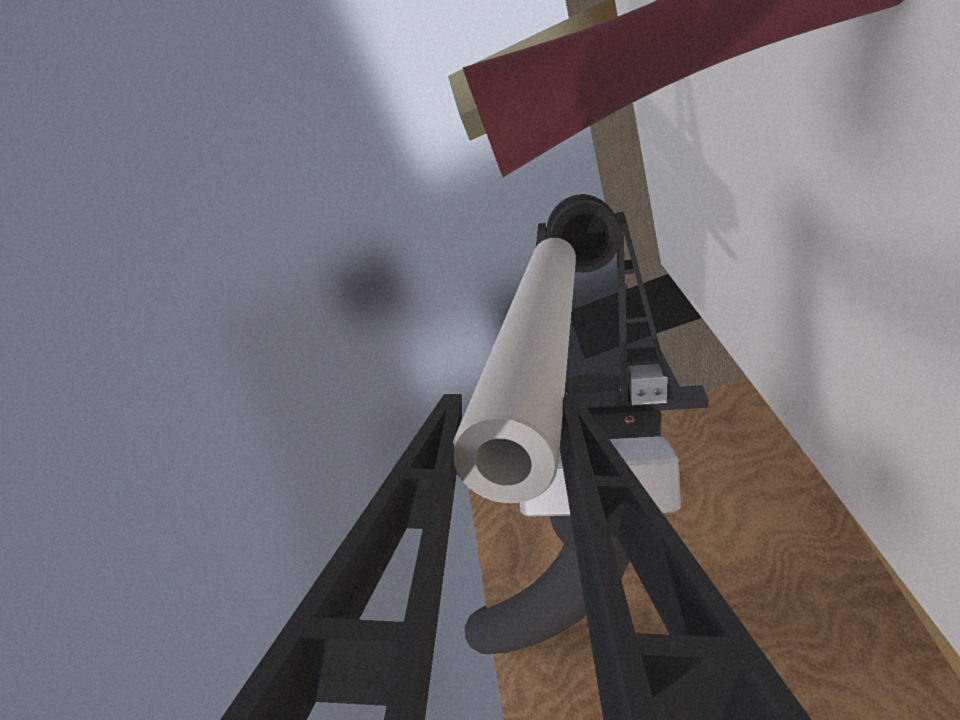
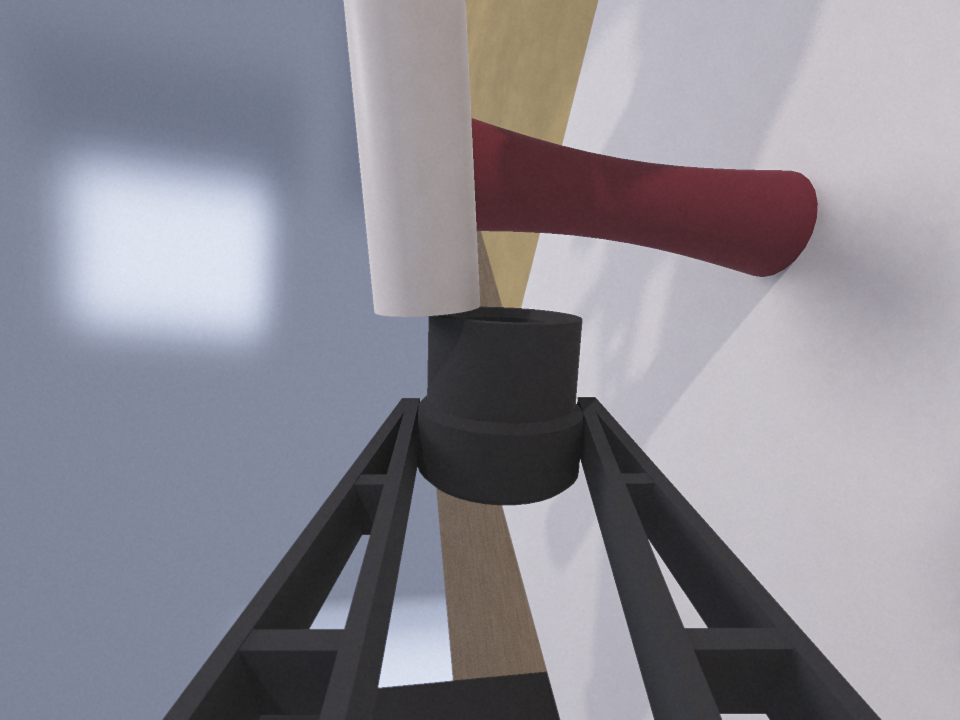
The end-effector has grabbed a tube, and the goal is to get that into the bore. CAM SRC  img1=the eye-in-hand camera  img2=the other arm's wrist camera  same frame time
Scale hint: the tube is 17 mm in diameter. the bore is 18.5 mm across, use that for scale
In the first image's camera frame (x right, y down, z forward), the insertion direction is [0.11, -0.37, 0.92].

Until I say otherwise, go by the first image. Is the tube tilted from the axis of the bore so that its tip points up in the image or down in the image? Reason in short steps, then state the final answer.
Tip at x=553, y=259
50 mm back along its center line: x=544, y=298
If it were straight, that would be at x=557, y=290
The difference has a component of 8.7 px down in the image
At about 3.22 px/mm, that's 8.7 / 3.22 = 2.7 mm
Its rear end leans asin(2.7 / 50) = 3° that way, so its tip points up in the image
=> Up
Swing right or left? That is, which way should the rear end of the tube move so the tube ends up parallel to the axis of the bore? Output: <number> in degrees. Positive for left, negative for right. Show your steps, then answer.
Tip at x=553, y=259
50 mm back along its center line: x=544, y=298
If it were straight, that would be at x=557, y=290
The difference has a component of 13.0 px left
At about 3.32 px/mm, that's 13.0 / 3.32 = 3.9 mm
Its rear end leans asin(3.9 / 50) = 4° that way, so its tip points right
=> -4
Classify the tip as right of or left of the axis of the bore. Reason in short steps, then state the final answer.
Tip at x=553, y=259, bore at x=585, y=238
Gap along the axis ≈ 1.2 mm
Pushed straight in, it lands at x=553, y=258
Its miss has a component of 30.3 px left
Scale that way ≈ 2.58 px/mm
Offset = 30.3 / 2.58 = 11.7 mm
=> Left
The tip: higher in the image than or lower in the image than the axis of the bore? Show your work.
Tip at x=553, y=259, bore at x=585, y=238
Gap along the axis ≈ 1.2 mm
Pushed straight in, it lands at x=553, y=258
Its miss has a component of 20.7 px down in the image
Scale that way ≈ 2.58 px/mm
Offset = 20.7 / 2.58 = 8.0 mm
=> Lower
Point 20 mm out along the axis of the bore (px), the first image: x=590, y=247
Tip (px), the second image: x=427, y=308
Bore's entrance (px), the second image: x=505, y=314
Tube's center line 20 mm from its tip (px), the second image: x=418, y=177
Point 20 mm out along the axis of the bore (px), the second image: x=510, y=194
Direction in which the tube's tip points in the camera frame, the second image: [0.05, 0.97, 0.24]
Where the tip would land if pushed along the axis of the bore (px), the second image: x=427, y=315
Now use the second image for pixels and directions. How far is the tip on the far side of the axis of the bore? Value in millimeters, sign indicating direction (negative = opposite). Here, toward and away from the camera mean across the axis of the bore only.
-5.8
